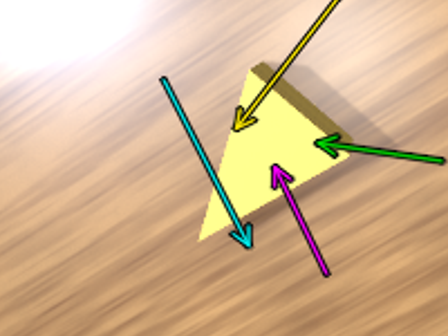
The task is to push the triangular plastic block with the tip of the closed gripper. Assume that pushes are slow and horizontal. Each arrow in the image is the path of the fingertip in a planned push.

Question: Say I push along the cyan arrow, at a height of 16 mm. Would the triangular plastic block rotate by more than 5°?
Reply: Yes
